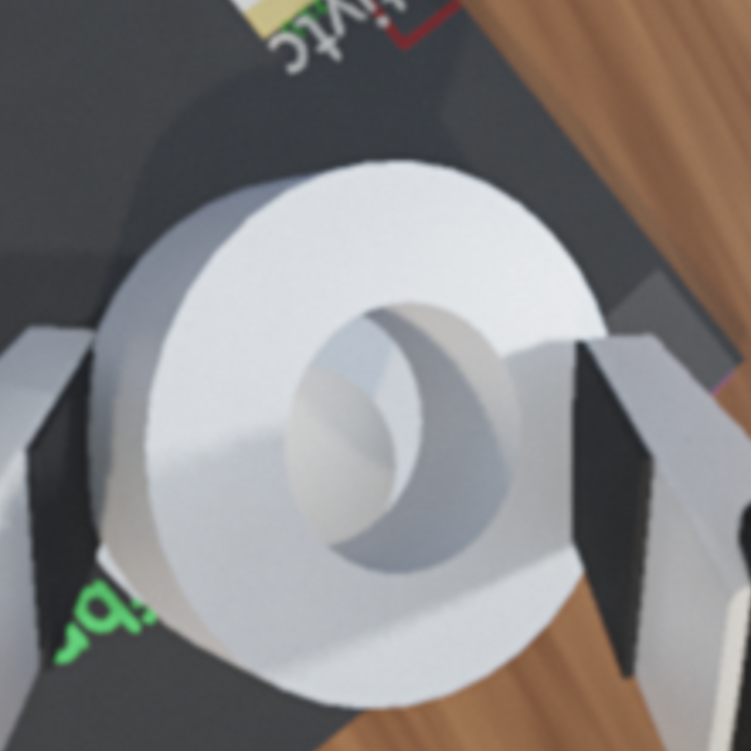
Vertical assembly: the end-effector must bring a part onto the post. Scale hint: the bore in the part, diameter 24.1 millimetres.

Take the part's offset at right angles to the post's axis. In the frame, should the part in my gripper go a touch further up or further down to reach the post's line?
down

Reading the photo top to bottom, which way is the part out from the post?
Toward the top

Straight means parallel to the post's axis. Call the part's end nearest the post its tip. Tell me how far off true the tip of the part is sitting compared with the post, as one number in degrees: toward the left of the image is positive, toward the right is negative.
19°
